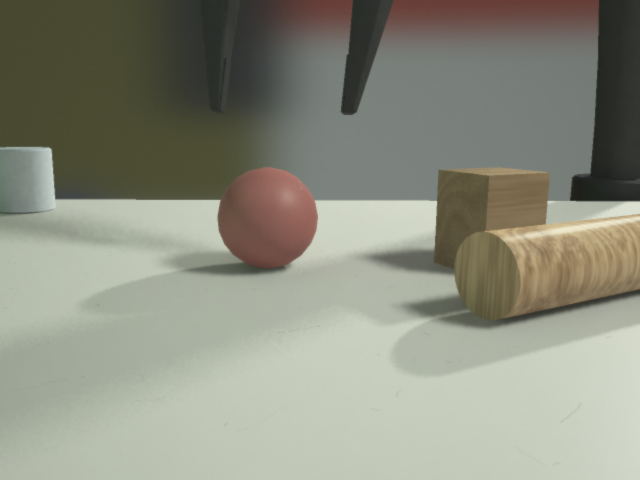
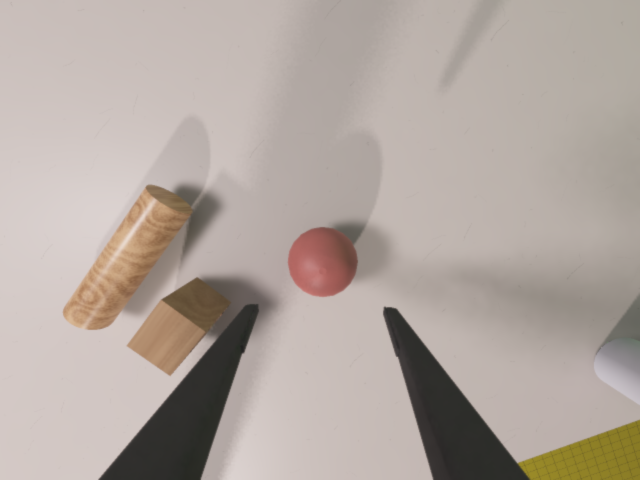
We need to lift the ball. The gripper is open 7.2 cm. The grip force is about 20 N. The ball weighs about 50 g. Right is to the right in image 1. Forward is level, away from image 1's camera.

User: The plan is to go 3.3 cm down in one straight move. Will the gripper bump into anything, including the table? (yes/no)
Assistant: no
